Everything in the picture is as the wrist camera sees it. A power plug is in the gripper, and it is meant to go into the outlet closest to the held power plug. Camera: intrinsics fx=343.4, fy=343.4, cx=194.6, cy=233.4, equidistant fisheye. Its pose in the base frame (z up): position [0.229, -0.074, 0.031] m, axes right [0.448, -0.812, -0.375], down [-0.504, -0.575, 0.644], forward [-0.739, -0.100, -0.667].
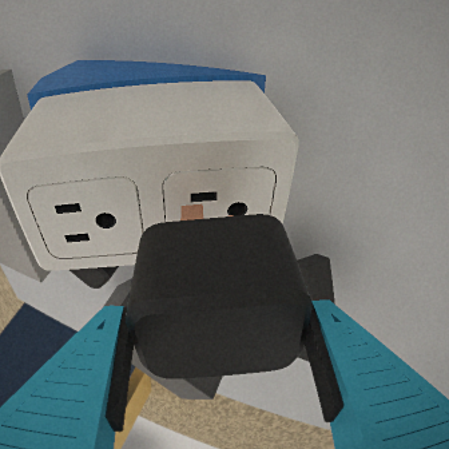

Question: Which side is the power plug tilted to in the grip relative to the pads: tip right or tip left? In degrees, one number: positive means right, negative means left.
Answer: 0
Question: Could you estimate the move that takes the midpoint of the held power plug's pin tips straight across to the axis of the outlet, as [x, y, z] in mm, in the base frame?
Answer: [1.4, -2.7, -1.7]
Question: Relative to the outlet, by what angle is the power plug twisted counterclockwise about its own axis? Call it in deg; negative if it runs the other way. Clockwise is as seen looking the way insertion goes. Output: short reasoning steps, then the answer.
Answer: Across its tip, its midline runs from [184, 225] to [237, 220]
Matched to the outlet, that would run from [184, 223] to [237, 222]
So it's rolled about 5° counterclockwise
=> +5
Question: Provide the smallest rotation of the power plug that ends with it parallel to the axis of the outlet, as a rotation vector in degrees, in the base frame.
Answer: [9, -4, -4]
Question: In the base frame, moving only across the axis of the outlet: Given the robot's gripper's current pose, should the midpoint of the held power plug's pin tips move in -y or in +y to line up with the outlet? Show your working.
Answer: Move right ≈ 3.4 mm, along [0.60, -0.65, -0.47]
Move away from the camera ≈ 0.8 mm, along [-0.76, -0.64, -0.10]
y: 3.4 × -0.65 + 0.8 × -0.64 = -2.7 mm
=> -y
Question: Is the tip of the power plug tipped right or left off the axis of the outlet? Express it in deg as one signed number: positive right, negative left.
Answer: +4
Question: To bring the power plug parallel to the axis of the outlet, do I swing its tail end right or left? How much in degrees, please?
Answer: 4° right
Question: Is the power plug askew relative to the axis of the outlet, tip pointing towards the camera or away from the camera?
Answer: away
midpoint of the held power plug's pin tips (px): [211, 222]
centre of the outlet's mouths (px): [219, 211]
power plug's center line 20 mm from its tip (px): [214, 265]
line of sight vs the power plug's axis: 33°
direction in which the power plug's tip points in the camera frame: [-0.01, -0.57, 0.82]
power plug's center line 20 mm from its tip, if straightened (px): [222, 273]
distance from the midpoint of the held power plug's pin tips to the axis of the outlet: 3.5 mm
